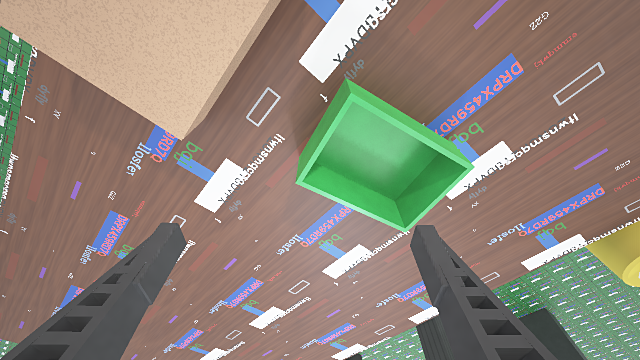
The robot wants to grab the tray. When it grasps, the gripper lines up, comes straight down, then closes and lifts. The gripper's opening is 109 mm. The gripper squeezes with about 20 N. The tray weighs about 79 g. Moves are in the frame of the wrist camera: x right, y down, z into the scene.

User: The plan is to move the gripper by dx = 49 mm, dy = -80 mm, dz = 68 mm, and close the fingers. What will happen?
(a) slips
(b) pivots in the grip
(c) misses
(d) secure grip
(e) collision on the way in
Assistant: a

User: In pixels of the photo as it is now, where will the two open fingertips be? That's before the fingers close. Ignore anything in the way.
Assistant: (298, 107) and (444, 108)

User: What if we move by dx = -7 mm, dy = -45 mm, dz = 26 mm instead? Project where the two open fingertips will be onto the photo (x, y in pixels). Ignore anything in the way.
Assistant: (195, 146) and (384, 148)
